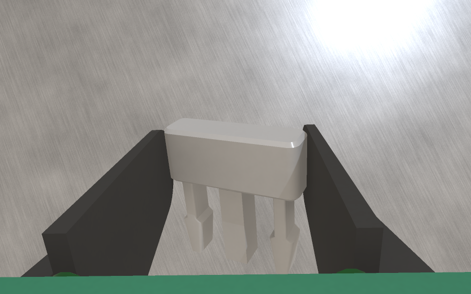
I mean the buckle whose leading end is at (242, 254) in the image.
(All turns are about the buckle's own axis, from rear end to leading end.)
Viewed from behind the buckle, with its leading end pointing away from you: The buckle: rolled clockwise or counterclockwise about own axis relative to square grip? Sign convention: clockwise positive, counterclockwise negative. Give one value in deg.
+23
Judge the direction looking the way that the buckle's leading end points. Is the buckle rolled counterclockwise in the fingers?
no
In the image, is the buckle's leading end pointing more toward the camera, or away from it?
away
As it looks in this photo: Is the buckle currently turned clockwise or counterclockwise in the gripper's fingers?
clockwise
